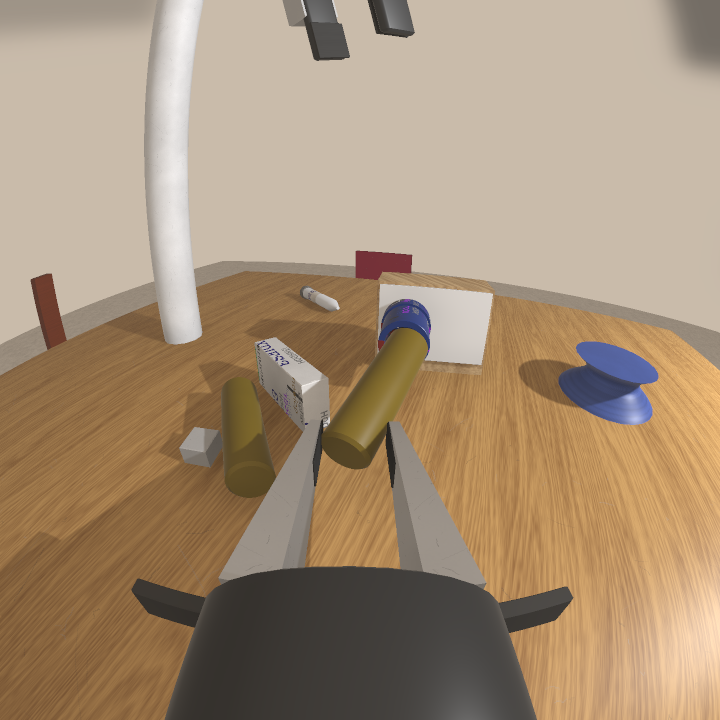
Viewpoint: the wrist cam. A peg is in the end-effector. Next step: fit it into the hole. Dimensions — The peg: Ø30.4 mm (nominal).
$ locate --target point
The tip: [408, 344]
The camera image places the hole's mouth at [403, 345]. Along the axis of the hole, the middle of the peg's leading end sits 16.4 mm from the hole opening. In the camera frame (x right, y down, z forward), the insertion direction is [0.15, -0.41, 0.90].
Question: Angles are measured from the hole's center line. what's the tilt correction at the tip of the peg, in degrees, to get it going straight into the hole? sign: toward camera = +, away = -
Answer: -14°

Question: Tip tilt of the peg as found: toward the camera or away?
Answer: As found, the tip is tilted 14° toward the camera.

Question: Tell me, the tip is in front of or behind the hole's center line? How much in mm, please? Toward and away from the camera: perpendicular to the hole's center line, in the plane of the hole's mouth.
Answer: 9 mm in front

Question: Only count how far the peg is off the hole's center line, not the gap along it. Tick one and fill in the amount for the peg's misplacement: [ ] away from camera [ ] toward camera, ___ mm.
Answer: Toward camera, 9 mm

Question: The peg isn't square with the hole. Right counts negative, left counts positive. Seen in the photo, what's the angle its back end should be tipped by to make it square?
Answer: -16°
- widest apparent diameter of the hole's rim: 40 px
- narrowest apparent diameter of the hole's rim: 36 px
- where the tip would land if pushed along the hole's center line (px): [409, 335]
